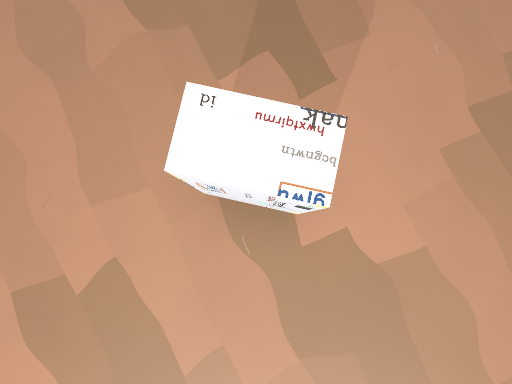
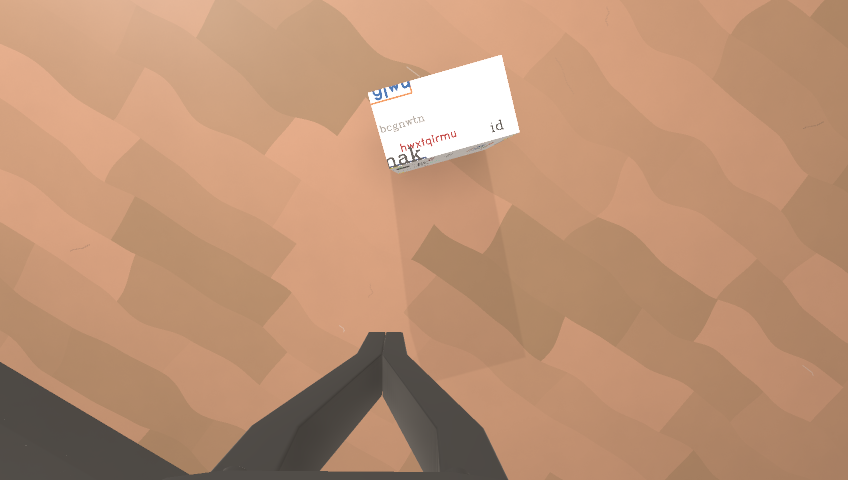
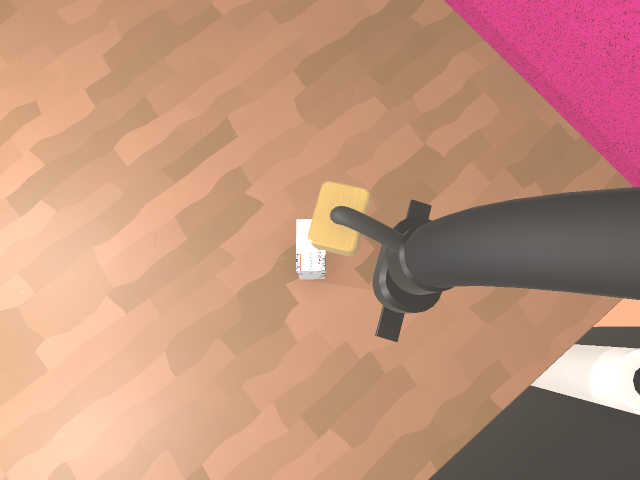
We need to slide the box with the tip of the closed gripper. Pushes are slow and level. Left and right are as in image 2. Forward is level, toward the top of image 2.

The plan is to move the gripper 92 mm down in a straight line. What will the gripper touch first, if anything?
Nothing
